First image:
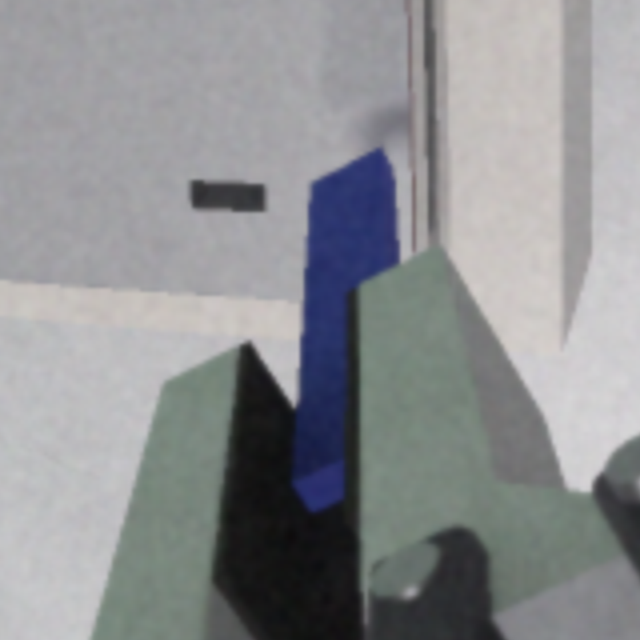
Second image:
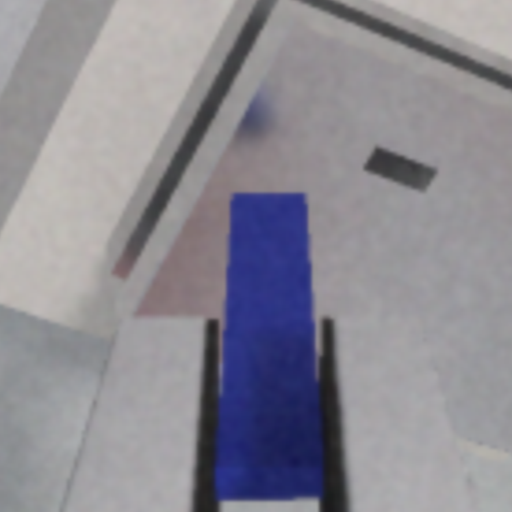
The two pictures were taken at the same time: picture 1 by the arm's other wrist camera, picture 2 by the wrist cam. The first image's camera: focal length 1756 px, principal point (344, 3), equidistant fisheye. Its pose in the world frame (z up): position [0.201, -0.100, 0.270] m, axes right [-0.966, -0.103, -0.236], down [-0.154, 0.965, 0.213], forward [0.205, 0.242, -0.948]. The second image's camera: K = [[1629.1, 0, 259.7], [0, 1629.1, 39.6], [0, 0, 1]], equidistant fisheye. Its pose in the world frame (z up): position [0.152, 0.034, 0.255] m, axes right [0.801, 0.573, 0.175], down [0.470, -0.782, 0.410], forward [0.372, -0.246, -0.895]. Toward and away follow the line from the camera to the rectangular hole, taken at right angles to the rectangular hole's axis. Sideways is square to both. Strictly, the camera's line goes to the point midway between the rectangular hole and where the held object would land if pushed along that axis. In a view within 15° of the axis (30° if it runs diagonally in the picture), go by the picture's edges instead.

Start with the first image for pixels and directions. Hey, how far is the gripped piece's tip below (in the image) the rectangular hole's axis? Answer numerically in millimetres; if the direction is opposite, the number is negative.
-7.5
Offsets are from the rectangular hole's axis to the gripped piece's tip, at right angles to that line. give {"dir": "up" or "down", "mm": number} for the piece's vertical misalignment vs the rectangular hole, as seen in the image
{"dir": "up", "mm": 7.5}
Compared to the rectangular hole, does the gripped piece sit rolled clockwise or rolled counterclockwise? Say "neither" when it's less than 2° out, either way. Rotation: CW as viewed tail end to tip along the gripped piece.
Counterclockwise
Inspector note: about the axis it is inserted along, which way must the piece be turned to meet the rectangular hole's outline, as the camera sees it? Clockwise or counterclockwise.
clockwise
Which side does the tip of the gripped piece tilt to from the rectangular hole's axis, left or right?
Left
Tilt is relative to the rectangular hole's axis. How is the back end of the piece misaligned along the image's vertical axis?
Tilted down
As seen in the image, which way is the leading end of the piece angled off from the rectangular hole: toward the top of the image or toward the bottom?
top
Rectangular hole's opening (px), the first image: (227, 196)
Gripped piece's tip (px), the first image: (352, 176)
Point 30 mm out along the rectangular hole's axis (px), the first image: (146, 282)
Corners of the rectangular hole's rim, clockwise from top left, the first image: (189, 180), (264, 183), (266, 212), (191, 208)
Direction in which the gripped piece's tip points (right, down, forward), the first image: [0.00, -0.27, 0.96]
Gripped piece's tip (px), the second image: (268, 205)
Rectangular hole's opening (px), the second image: (400, 169)
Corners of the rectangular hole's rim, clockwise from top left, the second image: (376, 145), (438, 170), (424, 193), (362, 169)
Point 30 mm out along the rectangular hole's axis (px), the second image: (463, 291)
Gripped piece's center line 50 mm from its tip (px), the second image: (269, 393)
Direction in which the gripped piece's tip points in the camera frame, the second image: [0.00, -0.27, 0.96]
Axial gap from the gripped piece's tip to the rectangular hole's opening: 10.5 mm
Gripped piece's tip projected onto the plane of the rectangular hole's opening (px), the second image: (254, 165)
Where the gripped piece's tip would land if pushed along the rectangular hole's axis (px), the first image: (372, 149)
